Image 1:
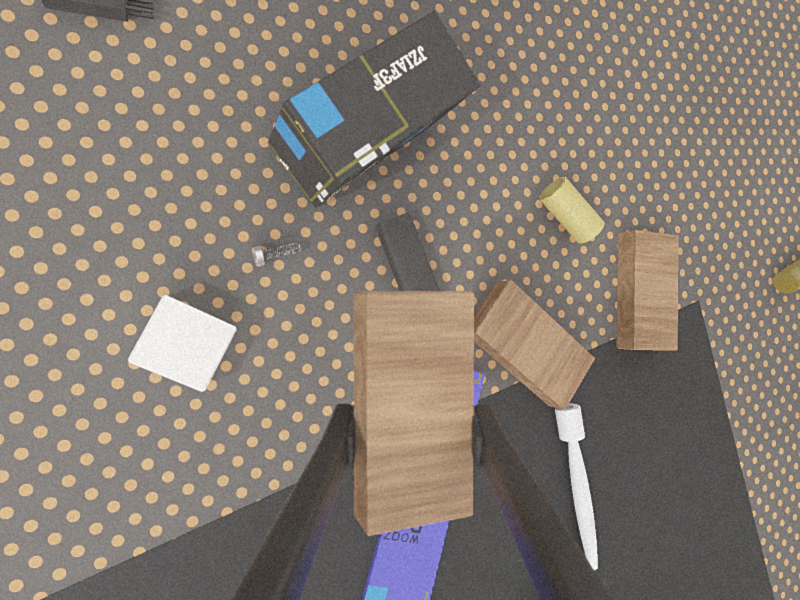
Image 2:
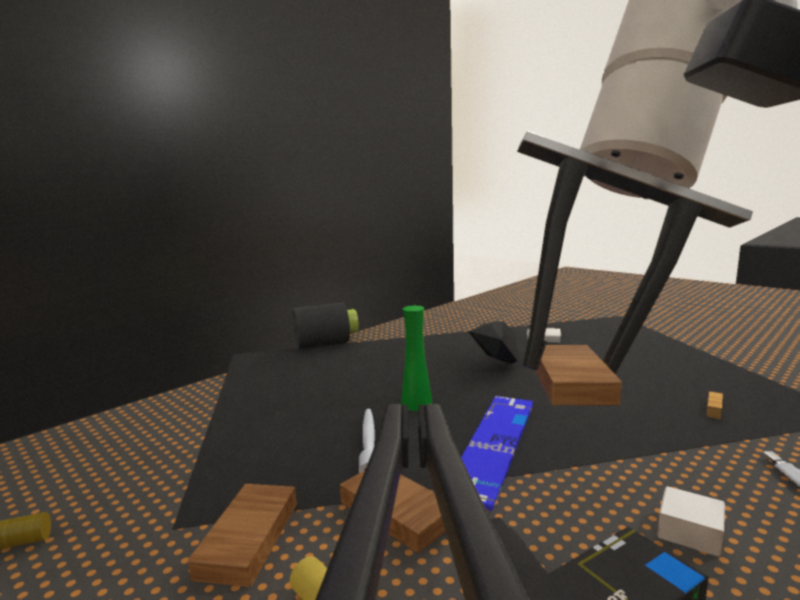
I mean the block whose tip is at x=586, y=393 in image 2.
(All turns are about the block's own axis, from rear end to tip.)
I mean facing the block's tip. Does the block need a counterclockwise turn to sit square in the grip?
No
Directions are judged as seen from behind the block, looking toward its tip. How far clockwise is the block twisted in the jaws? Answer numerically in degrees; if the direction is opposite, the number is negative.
+21
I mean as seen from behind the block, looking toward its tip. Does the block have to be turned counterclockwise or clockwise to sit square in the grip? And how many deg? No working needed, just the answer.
21 degrees counterclockwise
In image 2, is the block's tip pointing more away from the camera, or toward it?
Toward
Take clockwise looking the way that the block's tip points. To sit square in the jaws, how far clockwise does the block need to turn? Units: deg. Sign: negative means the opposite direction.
-21
